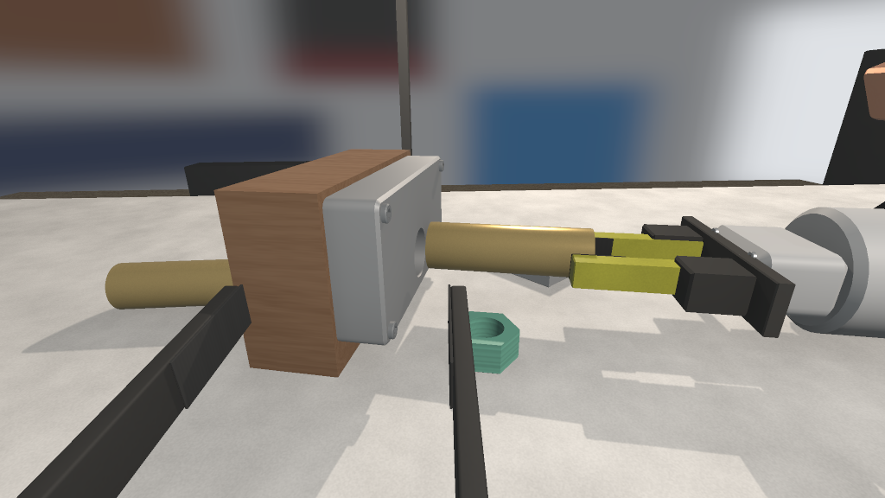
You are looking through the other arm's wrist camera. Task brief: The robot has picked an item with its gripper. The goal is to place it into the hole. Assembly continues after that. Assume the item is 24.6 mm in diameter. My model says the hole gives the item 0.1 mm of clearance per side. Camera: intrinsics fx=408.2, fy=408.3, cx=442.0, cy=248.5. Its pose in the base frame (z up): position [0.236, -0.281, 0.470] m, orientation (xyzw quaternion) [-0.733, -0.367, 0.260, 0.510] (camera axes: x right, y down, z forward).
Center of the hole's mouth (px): (420, 252)
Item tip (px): (430, 245)
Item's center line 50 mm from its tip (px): (527, 250)
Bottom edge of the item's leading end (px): (429, 268)
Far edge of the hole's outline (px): (425, 252)
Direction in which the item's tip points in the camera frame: [-0.98, -0.05, 0.19]
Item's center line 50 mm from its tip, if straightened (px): (527, 250)
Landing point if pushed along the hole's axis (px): (424, 244)
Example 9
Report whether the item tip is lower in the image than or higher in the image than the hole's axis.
Higher
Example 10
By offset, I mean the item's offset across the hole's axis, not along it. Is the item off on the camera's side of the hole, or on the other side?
the other side
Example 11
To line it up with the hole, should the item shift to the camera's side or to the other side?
the camera's side
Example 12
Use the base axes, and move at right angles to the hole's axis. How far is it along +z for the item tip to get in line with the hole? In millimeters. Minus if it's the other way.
-0.7
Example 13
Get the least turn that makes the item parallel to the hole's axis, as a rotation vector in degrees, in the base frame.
[0, 0, 2]
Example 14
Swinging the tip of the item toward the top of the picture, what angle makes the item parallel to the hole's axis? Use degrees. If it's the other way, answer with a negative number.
0
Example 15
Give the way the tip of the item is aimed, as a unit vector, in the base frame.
[-0.74, -0.67, -0.01]
